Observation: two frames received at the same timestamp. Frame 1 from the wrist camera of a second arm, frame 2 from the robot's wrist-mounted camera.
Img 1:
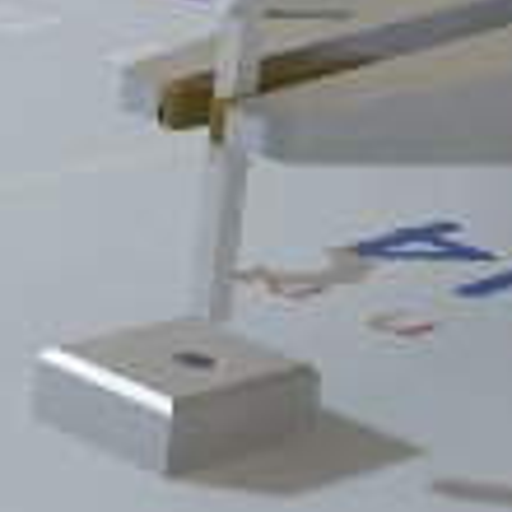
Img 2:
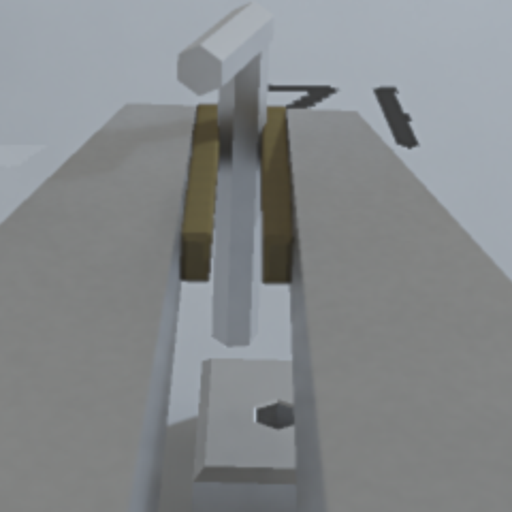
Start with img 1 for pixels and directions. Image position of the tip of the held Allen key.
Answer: (209, 317)
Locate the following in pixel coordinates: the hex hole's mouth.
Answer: (197, 359)
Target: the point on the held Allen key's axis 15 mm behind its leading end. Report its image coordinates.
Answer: (227, 161)
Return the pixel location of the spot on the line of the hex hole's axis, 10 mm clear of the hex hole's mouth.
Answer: (206, 259)
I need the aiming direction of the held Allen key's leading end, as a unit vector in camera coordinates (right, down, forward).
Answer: [-0.11, 0.98, 0.14]
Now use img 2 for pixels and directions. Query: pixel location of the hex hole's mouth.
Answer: (277, 414)
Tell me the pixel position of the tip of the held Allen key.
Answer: (234, 337)
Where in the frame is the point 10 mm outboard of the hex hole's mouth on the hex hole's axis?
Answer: (281, 319)
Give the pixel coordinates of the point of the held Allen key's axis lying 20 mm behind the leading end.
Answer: (241, 145)
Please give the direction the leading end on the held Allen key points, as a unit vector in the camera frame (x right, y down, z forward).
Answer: [-0.04, 0.94, 0.33]
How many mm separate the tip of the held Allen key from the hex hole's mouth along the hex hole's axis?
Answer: 6.0 mm
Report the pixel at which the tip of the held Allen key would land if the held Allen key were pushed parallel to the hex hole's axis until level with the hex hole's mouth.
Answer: (232, 392)
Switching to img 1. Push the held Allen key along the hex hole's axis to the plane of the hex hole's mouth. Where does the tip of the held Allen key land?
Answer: (204, 379)
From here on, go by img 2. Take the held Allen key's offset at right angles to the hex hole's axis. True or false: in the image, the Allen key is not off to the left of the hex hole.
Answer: False
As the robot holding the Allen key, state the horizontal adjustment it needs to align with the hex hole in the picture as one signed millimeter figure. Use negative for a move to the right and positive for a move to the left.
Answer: -4.4 mm
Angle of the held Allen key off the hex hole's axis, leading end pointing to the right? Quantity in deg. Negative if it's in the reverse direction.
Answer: 0
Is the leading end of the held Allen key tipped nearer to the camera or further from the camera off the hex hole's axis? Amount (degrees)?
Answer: 2° further
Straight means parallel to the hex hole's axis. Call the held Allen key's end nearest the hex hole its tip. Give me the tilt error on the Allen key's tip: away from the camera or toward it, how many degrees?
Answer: Away from the camera, 2°
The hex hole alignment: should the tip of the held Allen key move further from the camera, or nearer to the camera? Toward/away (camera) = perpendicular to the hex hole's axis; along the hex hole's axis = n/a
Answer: nearer
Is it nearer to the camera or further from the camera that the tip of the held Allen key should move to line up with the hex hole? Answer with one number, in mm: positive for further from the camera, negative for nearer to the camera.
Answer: -3.4
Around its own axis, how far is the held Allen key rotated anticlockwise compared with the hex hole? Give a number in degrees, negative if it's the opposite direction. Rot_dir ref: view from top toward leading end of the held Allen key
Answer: -19
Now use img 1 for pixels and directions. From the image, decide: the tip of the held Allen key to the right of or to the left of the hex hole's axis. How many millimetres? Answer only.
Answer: 0.8 mm right
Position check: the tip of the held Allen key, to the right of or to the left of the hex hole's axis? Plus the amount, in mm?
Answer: 0.8 mm right
